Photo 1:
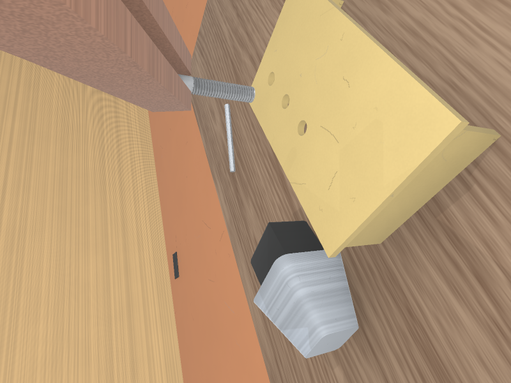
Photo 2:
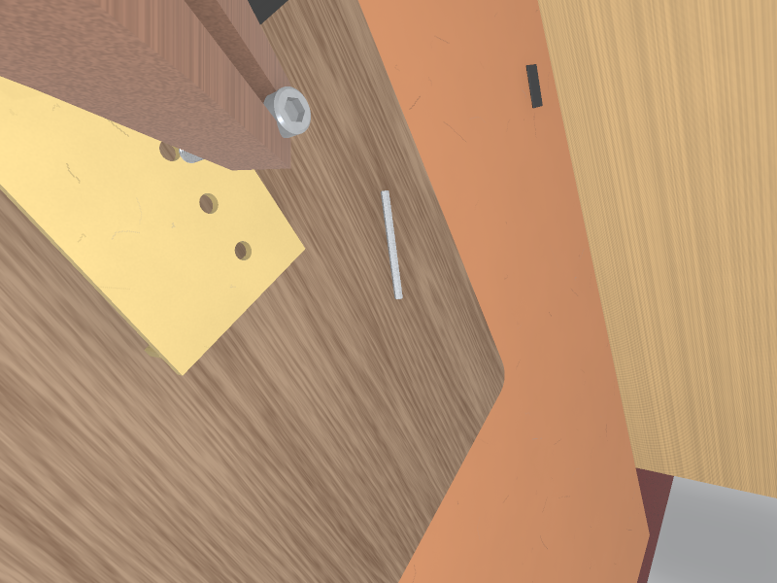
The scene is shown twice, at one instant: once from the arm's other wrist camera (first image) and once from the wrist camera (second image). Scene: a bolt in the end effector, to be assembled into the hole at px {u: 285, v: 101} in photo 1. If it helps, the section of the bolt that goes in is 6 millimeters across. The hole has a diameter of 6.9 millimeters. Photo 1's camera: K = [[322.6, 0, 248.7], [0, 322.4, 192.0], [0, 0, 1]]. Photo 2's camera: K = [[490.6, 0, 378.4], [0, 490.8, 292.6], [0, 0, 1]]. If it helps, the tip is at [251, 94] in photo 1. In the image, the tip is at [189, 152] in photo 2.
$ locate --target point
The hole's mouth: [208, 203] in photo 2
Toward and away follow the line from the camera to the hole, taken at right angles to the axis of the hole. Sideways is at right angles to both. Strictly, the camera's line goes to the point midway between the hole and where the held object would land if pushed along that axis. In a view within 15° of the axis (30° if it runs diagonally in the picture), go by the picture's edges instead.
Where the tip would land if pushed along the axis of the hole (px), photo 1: [314, 104]
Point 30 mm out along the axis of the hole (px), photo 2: [260, 190]
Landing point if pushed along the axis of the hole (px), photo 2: [141, 171]

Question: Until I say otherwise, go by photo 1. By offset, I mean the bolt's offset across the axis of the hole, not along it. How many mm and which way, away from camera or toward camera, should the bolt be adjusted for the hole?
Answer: 22.9 mm away from the camera.

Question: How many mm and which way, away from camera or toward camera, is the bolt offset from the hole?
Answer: 22.9 mm toward the camera.
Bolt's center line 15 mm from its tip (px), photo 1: [214, 89]
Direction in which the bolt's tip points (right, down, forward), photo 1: [0.89, 0.00, 0.46]
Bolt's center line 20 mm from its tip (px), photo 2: [230, 135]
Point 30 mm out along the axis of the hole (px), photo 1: [228, 92]
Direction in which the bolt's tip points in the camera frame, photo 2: [-0.74, 0.00, 0.67]
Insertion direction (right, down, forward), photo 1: [0.89, 0.00, 0.46]
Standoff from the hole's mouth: 29.8 mm
